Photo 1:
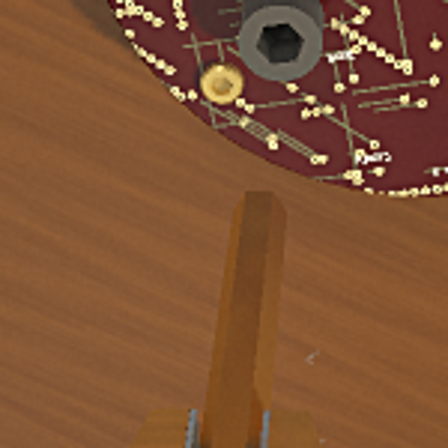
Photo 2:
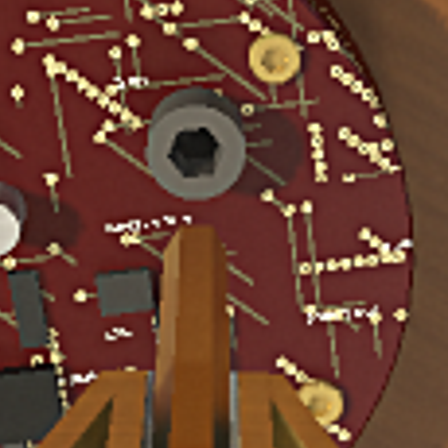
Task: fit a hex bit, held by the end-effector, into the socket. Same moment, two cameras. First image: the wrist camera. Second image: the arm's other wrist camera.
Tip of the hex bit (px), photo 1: (260, 210)
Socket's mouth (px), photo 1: (280, 43)
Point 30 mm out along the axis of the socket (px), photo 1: (268, 149)
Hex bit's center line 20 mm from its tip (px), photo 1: (248, 310)
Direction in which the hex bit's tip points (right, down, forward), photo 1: [0.07, -0.44, 0.90]
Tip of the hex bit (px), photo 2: (196, 250)
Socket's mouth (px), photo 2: (195, 153)
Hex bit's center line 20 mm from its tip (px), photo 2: (194, 321)
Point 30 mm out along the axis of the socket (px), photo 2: (193, 232)
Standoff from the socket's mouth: 41.1 mm
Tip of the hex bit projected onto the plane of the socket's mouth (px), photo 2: (199, 137)
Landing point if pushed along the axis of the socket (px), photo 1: (278, 56)
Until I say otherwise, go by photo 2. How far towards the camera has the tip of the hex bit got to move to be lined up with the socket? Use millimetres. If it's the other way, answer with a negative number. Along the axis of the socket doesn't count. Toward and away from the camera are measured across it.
-1.9
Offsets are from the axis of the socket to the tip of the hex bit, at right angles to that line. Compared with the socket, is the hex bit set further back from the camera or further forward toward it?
Further forward
